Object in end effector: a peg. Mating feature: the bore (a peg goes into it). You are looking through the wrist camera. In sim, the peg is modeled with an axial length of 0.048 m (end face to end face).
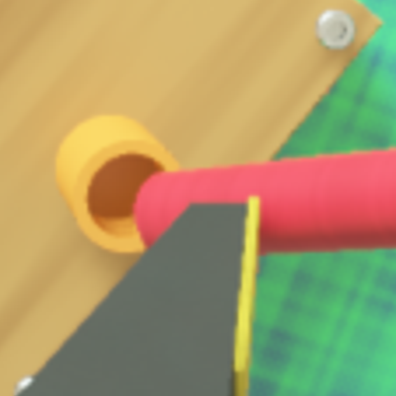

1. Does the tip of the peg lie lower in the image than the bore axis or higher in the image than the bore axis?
higher
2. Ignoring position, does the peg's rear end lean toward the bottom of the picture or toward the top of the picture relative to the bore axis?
up
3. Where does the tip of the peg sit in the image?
[167, 215]
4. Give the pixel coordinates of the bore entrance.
[130, 196]
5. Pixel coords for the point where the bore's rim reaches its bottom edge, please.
[130, 238]
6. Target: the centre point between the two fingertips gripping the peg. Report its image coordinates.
[356, 222]
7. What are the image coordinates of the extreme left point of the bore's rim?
[86, 199]
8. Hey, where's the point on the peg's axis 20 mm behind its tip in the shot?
[288, 206]
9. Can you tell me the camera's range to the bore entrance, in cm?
22.7 cm
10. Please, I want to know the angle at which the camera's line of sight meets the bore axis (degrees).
16.6
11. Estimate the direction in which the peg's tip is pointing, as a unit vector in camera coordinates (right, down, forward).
[-0.74, 0.14, 0.66]
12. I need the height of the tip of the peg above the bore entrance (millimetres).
19.9
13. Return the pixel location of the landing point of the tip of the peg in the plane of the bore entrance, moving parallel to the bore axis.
[138, 179]
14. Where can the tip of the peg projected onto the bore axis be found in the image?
[158, 233]
